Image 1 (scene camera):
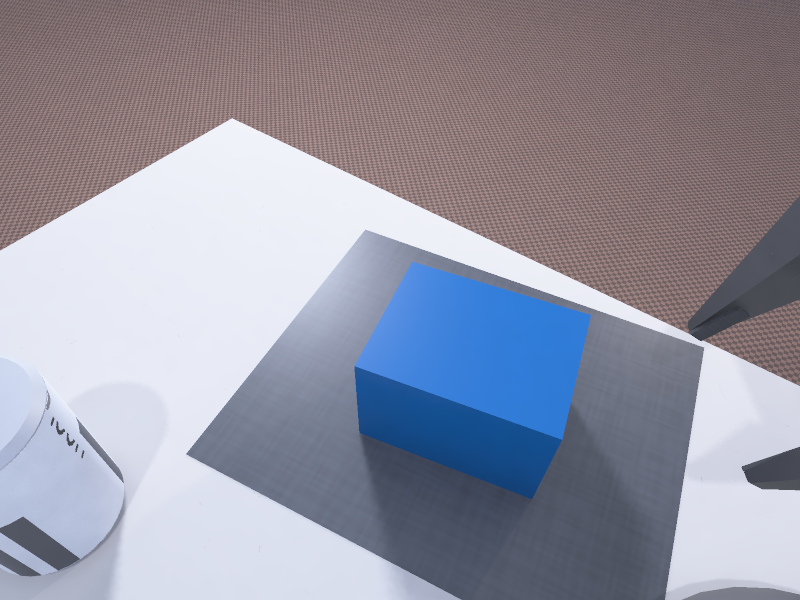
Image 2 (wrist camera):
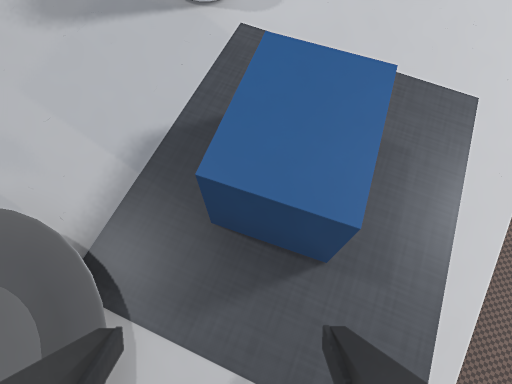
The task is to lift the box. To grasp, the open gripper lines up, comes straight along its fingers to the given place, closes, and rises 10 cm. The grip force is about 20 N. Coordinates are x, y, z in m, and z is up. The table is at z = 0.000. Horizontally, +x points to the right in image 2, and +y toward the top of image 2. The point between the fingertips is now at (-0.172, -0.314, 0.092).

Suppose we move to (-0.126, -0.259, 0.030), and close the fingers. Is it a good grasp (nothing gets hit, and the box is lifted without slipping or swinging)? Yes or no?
No

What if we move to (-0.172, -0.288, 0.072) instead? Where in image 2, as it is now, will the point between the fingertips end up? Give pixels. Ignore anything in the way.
(229, 275)

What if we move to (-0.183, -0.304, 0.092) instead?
(194, 307)

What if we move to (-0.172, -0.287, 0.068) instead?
(229, 275)

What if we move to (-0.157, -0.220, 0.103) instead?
(260, 118)

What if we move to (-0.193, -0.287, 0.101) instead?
(170, 259)

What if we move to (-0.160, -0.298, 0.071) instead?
(254, 298)

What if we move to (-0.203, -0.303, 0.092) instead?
(145, 304)
